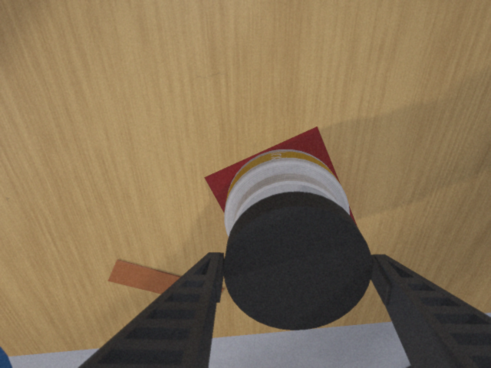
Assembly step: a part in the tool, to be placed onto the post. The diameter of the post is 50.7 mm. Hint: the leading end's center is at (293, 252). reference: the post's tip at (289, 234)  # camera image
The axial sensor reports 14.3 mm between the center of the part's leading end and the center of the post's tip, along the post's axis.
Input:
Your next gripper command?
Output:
It's lined up and straight, so slide it straight on.
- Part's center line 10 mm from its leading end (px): (296, 267)
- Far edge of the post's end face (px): (298, 279)
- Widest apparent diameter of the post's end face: 110 px
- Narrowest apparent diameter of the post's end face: 95 px
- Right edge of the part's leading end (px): (360, 241)
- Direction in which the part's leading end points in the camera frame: [0.03, -0.36, 0.93]
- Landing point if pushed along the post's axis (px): (289, 234)
